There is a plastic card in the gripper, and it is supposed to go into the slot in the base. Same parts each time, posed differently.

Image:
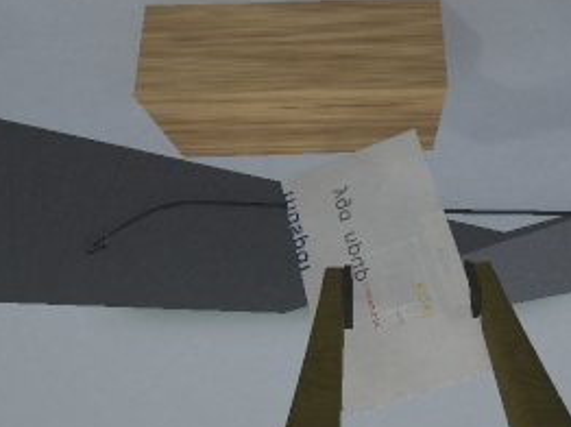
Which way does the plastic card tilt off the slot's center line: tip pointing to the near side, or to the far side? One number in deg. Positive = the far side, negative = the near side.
5

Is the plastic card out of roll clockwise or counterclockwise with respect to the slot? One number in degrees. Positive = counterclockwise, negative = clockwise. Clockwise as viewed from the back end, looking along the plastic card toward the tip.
16

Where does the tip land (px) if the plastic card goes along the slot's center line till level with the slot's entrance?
(345, 114)

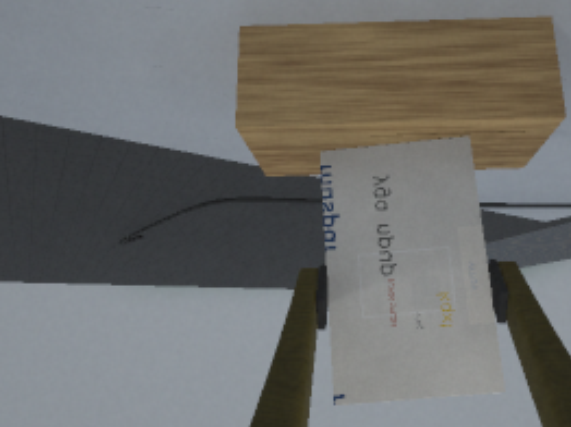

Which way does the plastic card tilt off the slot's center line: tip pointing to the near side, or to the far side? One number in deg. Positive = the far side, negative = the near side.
0

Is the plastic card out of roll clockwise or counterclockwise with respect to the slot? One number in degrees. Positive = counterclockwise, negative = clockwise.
4

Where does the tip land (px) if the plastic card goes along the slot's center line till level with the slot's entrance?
(394, 140)

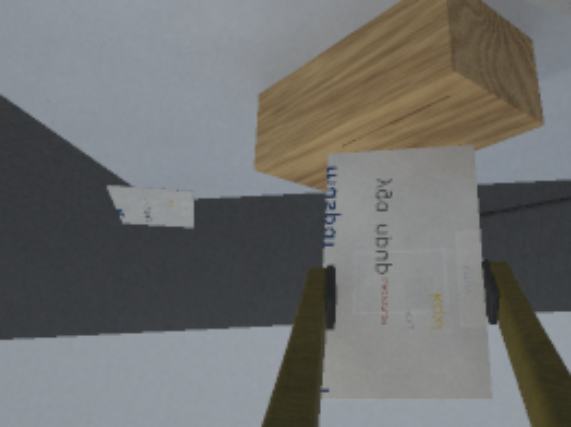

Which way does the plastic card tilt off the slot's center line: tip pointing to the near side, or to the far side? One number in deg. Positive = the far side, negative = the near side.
2

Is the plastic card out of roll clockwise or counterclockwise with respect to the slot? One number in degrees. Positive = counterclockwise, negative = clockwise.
-37

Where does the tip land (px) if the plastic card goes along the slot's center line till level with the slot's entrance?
(398, 128)

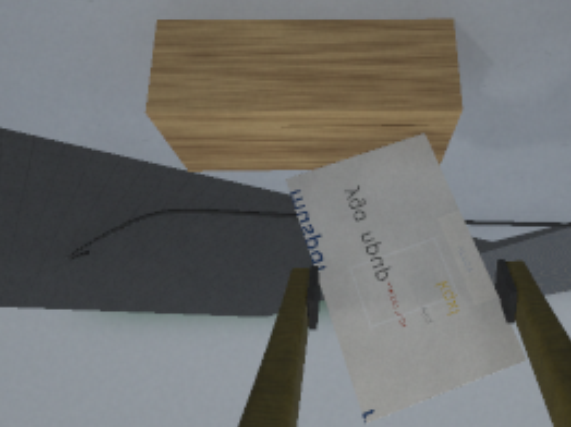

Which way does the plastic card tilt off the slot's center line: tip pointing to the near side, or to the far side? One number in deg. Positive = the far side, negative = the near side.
3

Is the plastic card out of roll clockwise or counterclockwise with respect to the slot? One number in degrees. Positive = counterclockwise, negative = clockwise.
3

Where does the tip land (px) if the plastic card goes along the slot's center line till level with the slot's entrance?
(355, 128)

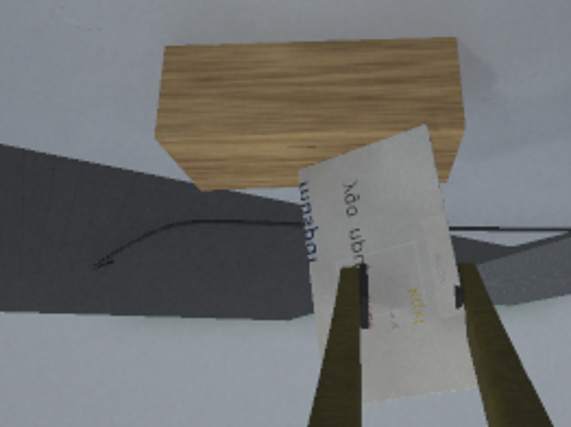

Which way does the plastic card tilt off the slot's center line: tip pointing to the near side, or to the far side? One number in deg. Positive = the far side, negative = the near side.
0

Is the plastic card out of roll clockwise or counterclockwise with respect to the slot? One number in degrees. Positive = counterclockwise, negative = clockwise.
28

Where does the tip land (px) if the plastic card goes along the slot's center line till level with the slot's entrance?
(358, 140)

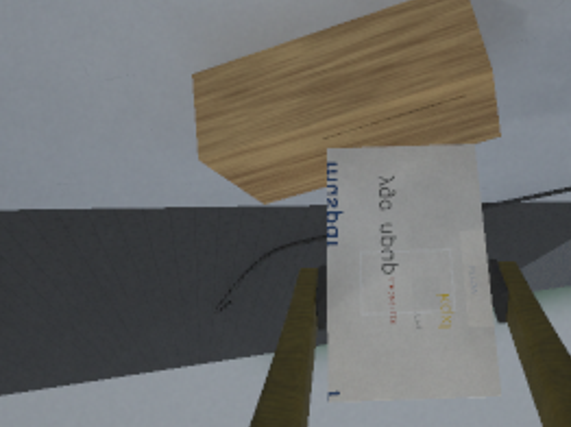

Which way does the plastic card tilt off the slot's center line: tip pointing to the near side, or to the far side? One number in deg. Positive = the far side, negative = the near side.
-2

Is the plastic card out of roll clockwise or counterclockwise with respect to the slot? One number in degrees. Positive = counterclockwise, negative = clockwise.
-15

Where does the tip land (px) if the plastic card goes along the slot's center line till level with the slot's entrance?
(395, 122)

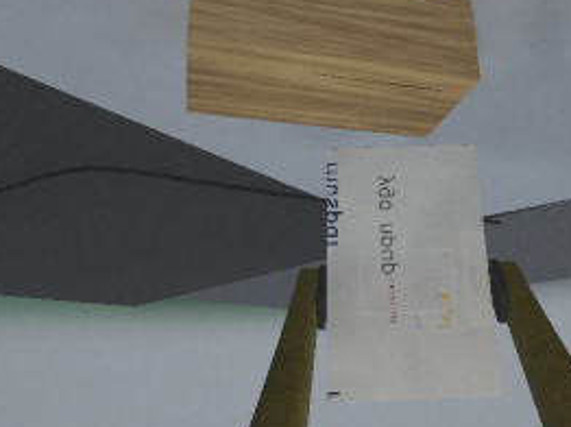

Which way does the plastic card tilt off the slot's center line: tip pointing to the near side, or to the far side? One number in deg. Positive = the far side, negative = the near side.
0

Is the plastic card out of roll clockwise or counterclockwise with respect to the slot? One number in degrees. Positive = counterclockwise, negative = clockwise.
18

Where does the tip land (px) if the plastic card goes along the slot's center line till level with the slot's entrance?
(396, 75)

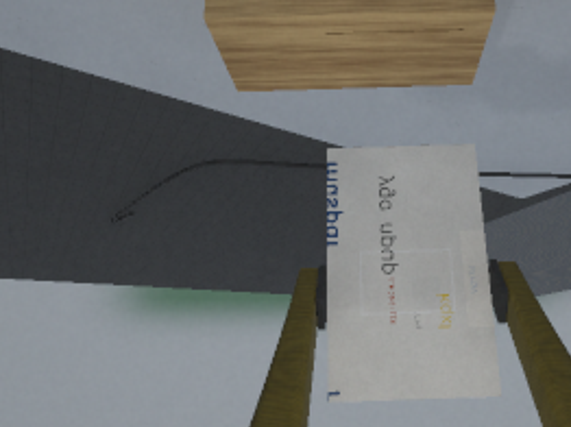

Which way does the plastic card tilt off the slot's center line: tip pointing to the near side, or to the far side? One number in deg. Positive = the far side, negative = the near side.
0

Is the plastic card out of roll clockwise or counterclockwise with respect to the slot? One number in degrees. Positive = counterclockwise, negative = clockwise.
0

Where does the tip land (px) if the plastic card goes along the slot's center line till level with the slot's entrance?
(394, 31)
